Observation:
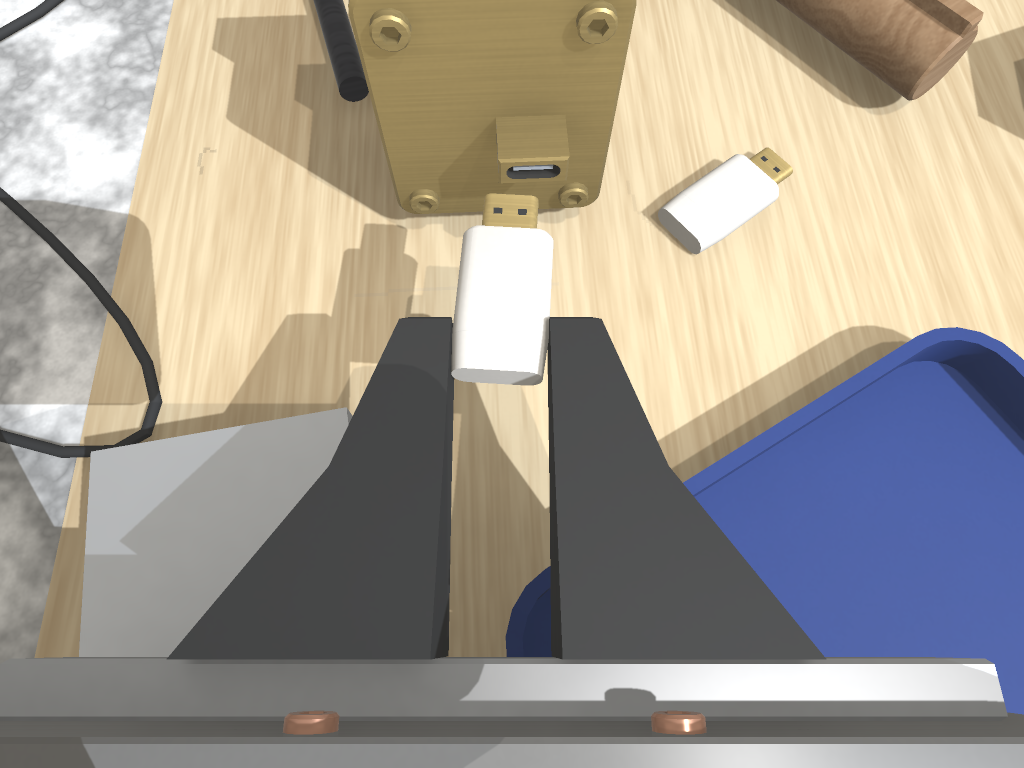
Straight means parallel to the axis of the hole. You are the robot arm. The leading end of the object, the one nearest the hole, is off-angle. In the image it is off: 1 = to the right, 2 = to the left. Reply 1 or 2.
1
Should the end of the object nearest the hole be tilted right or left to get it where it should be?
left
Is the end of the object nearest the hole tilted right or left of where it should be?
right
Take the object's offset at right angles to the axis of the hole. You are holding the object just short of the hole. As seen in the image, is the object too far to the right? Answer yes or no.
No
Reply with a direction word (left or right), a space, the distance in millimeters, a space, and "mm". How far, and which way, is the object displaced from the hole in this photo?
left 4 mm
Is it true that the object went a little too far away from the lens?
No
